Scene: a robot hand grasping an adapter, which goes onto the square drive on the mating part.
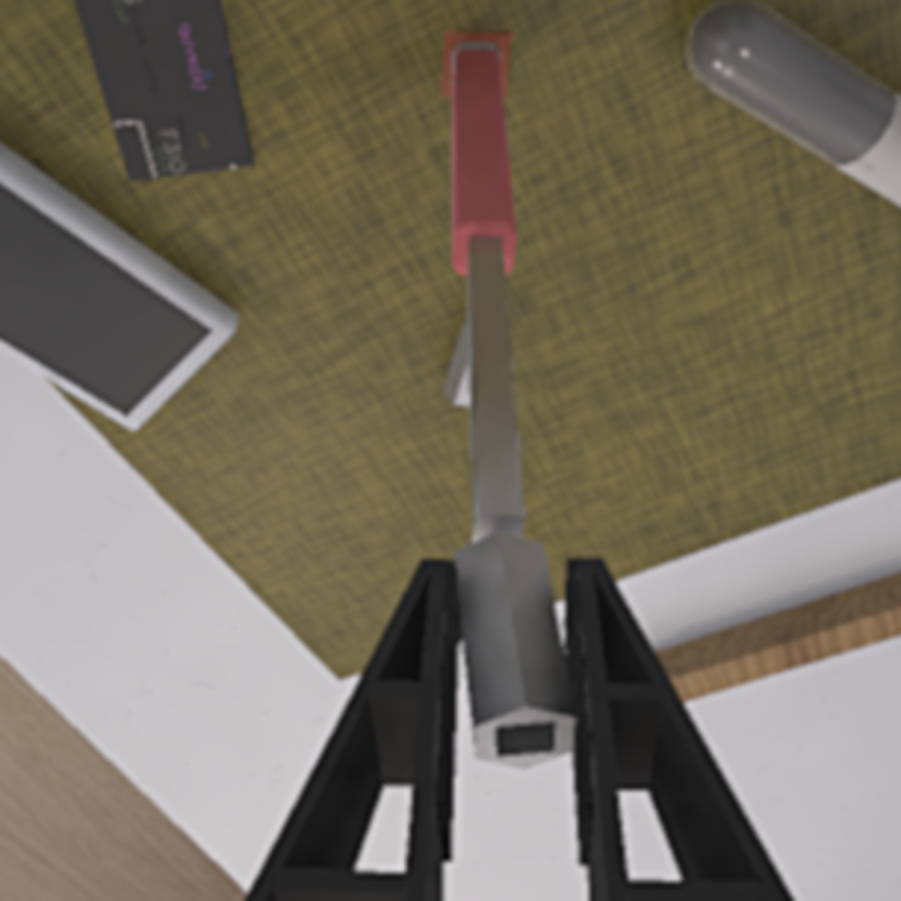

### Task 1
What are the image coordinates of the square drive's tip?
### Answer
(498, 532)

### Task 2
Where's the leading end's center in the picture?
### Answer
(498, 563)

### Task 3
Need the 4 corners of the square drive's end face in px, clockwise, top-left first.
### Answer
(476, 514), (525, 516), (519, 550), (472, 547)

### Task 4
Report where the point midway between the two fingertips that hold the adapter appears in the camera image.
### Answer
(511, 591)

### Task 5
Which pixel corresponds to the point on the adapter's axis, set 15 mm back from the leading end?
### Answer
(512, 658)

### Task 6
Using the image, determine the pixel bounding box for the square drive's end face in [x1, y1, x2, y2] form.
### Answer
[472, 514, 525, 550]

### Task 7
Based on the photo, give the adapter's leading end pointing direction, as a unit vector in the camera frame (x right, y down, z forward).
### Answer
[-0.04, -0.71, 0.70]

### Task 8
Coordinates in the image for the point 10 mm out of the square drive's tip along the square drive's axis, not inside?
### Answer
(500, 589)

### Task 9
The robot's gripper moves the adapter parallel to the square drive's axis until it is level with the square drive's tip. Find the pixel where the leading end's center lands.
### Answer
(496, 539)

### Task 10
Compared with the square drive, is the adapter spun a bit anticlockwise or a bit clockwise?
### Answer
anticlockwise

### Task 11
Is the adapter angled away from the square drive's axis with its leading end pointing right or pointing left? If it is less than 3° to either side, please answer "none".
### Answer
Left

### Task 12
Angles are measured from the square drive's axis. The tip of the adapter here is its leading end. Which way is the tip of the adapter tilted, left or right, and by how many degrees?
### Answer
Left, 5 degrees

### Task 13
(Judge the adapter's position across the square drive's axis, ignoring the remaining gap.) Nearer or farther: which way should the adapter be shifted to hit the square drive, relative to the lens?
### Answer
Nearer

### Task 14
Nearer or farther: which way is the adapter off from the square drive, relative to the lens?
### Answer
Farther

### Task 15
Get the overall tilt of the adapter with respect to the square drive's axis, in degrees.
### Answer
5
